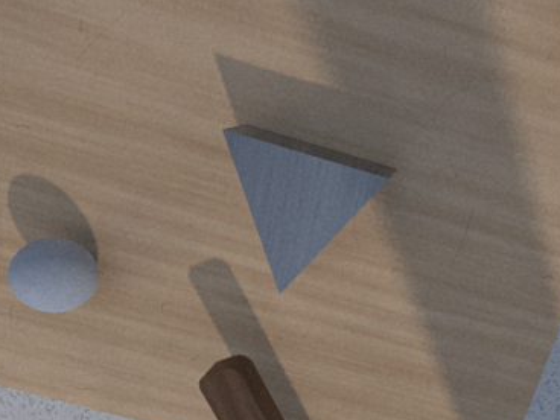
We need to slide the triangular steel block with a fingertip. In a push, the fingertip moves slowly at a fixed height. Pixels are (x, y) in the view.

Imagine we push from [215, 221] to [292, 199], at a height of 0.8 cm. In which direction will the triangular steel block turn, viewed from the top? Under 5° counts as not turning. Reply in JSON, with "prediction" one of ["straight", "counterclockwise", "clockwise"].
{"prediction": "straight"}
